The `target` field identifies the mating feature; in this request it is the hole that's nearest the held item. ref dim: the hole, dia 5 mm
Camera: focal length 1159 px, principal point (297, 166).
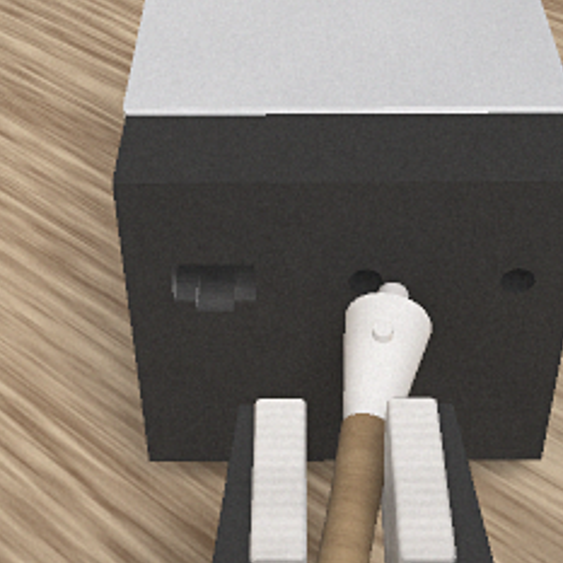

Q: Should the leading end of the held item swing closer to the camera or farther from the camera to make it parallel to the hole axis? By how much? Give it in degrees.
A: 1° farther

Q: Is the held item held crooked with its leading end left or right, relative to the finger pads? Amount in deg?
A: 11° right

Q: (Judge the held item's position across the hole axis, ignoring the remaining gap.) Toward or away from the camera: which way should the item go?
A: Toward the camera

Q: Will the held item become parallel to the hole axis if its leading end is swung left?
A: Yes

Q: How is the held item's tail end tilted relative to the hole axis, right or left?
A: Left
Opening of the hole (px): (365, 282)
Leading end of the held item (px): (394, 292)
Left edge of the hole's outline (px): (348, 283)
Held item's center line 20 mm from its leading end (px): (373, 398)
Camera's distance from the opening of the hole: 17.2 cm
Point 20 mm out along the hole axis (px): (372, 385)
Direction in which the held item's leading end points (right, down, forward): [0.20, -0.64, 0.74]

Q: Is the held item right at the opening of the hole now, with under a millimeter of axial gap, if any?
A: Yes
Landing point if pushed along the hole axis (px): (393, 289)
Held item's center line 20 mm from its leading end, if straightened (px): (403, 396)
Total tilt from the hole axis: 12°
